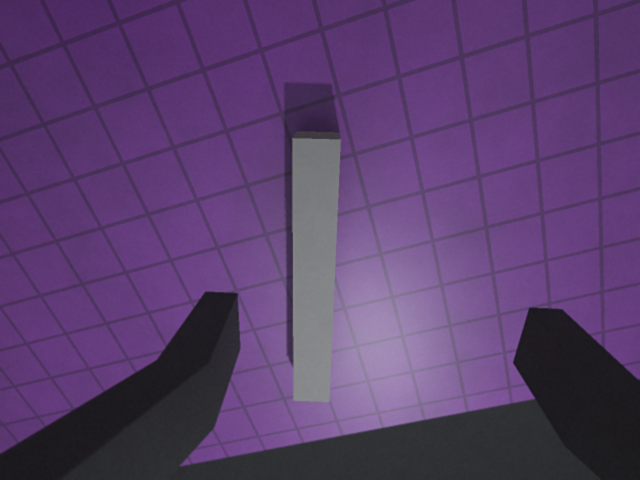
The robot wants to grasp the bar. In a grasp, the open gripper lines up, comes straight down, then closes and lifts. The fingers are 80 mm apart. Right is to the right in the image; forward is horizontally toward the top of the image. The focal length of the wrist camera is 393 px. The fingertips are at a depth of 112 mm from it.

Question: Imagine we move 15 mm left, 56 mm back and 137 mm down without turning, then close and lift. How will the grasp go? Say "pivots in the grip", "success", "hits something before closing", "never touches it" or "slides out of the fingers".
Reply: success

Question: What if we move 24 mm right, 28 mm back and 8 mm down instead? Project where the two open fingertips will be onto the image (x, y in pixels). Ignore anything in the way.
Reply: (322, 380) and (566, 393)

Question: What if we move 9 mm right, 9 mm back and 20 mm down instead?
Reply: (280, 310) and (515, 322)

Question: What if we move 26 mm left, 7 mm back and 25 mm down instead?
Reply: (183, 295) and (410, 306)

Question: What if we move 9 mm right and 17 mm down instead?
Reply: (278, 291) and (526, 304)

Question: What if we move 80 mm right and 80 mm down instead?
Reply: (446, 224) and (619, 232)

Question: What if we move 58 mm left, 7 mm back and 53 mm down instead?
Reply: (131, 258) and (321, 268)

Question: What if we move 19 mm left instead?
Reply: (172, 320) and (451, 334)

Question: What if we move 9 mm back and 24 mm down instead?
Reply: (256, 303) and (485, 314)
